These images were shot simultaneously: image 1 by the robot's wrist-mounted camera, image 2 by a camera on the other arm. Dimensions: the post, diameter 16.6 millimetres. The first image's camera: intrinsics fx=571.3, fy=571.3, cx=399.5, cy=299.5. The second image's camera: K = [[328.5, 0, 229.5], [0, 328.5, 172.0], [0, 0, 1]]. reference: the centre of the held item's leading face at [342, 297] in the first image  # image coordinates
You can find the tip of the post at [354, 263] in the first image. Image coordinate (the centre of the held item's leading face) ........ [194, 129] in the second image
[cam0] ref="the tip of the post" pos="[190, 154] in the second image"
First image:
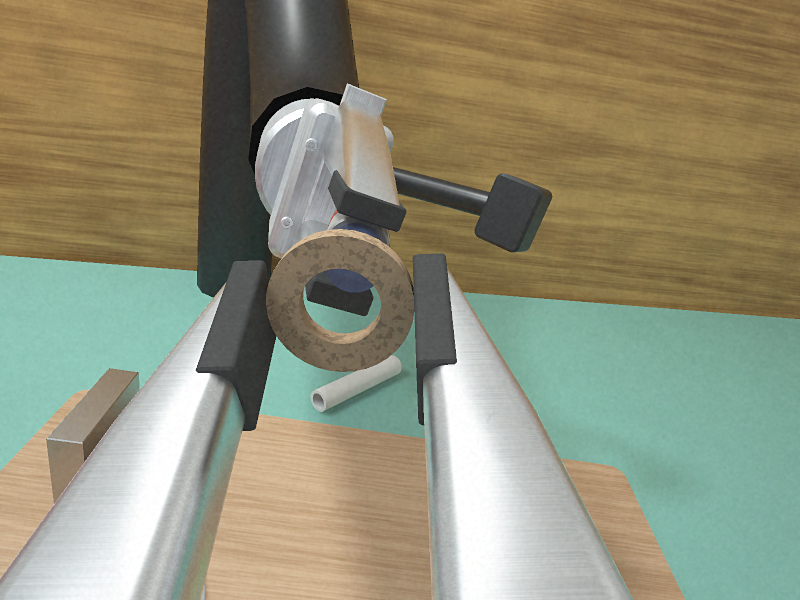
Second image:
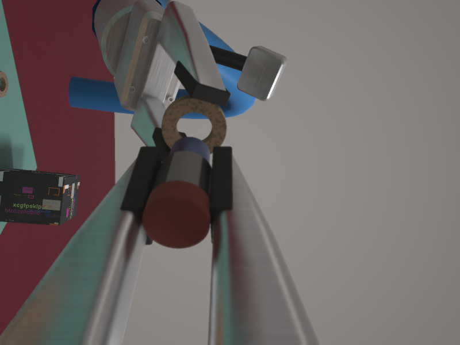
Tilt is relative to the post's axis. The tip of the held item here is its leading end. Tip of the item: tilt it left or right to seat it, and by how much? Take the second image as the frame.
Left by 4.6°
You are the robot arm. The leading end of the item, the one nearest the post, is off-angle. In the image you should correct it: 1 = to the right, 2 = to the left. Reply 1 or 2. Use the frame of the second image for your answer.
2
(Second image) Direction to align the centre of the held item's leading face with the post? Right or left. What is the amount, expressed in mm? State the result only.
right, 0.6 mm
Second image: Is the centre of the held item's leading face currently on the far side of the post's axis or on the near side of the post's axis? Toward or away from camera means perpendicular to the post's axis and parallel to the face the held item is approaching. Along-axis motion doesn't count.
far side
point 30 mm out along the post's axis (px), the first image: [349, 298]
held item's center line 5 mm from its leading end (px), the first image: [340, 306]
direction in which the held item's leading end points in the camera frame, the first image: [0.01, -0.39, 0.92]
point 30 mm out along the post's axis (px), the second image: [196, 125]
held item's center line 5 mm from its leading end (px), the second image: [194, 125]
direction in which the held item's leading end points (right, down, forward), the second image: [0.09, 0.51, -0.86]
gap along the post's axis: 28.1 mm
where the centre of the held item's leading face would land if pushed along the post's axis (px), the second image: [188, 157]
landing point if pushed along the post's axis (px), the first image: [348, 265]
